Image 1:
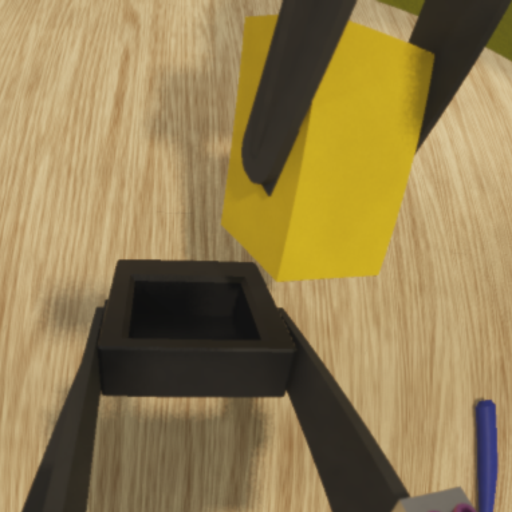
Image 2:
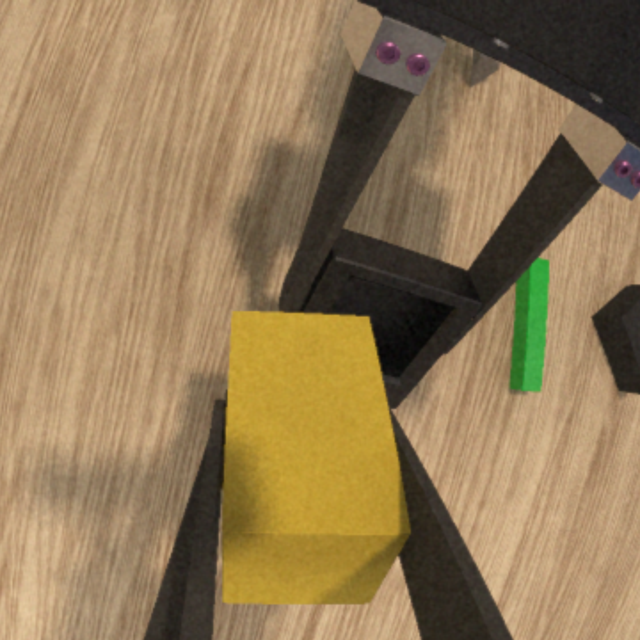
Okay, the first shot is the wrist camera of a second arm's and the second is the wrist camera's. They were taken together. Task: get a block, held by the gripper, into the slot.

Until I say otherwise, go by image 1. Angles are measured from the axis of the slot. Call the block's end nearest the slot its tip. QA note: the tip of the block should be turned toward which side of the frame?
Right
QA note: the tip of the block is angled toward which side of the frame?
Left
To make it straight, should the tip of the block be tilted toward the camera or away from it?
The tip should be tilted 4° toward the camera.
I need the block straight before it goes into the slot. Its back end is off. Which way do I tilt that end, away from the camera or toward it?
Away from the camera.
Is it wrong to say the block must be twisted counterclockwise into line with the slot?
Yes
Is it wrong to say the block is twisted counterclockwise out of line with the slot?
No
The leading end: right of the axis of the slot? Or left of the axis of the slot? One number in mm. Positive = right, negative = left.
34.8
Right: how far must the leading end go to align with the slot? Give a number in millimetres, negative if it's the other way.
-34.8
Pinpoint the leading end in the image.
(298, 248)
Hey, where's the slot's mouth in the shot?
(192, 303)
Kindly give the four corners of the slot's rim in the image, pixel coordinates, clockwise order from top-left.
(135, 276), (241, 278), (263, 337), (127, 334)
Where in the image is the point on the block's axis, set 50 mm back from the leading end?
(327, 104)
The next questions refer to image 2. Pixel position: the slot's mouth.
(379, 336)
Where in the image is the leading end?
(294, 362)
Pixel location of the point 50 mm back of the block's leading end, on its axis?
(302, 491)
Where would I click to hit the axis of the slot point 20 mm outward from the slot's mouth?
(388, 377)
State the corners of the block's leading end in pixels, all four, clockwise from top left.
(231, 310), (368, 316), (347, 406), (230, 403)
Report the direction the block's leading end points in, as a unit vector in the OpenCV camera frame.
[0.02, -0.77, 0.63]
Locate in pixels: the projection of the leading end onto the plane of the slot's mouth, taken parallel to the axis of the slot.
(290, 314)
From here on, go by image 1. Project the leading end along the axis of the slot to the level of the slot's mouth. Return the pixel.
(288, 305)
